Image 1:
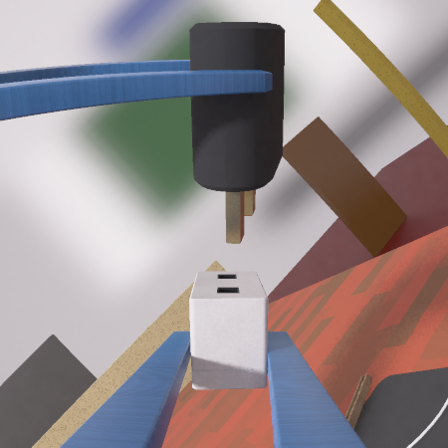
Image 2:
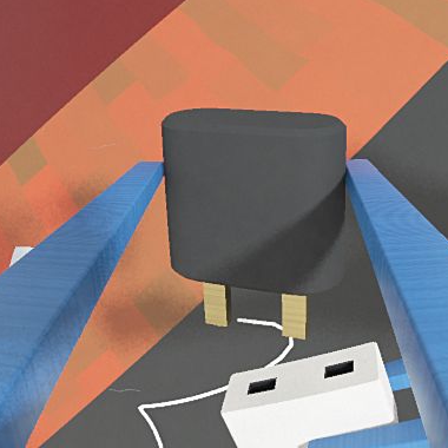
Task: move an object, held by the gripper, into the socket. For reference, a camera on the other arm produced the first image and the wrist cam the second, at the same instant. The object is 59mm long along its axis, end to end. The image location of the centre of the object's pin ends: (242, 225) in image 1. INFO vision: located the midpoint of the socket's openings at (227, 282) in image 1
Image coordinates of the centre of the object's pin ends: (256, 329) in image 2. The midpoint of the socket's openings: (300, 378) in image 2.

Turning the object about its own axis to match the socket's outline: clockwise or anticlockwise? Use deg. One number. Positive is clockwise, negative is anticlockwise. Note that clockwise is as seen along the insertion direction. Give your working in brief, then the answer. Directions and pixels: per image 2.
Across its leading end, its midline runs from (208, 321) to (307, 336)
Matched to the socket, that would run from (205, 326) to (309, 331)
So it's rolled about 12° clockwise
So: -12
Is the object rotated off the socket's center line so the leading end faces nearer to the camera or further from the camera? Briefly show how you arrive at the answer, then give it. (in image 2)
If it were straight, the object would be seen about 63° from end-on
It's seen about 58° from end-on
Its tail end leans 63 - 58 = 5° nearer to the camera, so its leading end points further from the camera
So: Further
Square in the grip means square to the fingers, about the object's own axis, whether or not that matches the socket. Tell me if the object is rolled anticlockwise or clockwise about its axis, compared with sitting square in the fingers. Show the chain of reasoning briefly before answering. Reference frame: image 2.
Across its leading end, its midline runs from (208, 321) to (307, 336)
Square in the fingers, that would run from (204, 328) to (308, 328)
So it's rolled about 17° clockwise
So: Clockwise
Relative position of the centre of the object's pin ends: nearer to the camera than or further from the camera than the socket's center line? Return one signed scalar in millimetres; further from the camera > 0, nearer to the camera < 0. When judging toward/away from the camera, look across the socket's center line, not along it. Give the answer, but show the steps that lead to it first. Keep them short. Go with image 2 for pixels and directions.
Image 2: leading end at (256, 329), socket at (300, 378)
Image 1: leading end at (242, 225), socket at (227, 282)
Let g be the gap along the axis, d the offset away from image 2's camera, and s the offset to the right in image 2
s ≈ -6.0 mm
In image 2 it looks 16.8 mm out along the axis: 0.84 g + 0.55 d + 0.01 s = 16.8
In image 1 it looks 4.4 mm across the axis (right is positive): 0.96 d + 0.29 s = 4.4
Solving: g = 15.9 mm, d = 6.4 mm
So: 6.4
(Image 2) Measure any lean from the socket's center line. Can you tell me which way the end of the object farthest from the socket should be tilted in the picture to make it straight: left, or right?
Left
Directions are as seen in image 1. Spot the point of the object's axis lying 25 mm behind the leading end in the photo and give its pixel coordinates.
(241, 143)
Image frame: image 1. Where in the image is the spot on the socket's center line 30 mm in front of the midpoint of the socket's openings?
(227, 177)
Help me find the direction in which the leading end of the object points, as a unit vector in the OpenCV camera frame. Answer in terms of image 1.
[0.00, 0.88, 0.48]
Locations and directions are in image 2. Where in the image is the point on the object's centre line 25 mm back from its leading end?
(254, 246)
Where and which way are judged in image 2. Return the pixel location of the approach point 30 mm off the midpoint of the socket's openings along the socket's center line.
(264, 286)
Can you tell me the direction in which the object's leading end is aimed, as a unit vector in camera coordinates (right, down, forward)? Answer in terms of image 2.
[0.01, 0.98, 0.19]
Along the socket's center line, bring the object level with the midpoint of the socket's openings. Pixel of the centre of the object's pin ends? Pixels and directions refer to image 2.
(275, 374)
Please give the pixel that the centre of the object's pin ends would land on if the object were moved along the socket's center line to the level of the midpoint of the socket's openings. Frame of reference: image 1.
(242, 278)
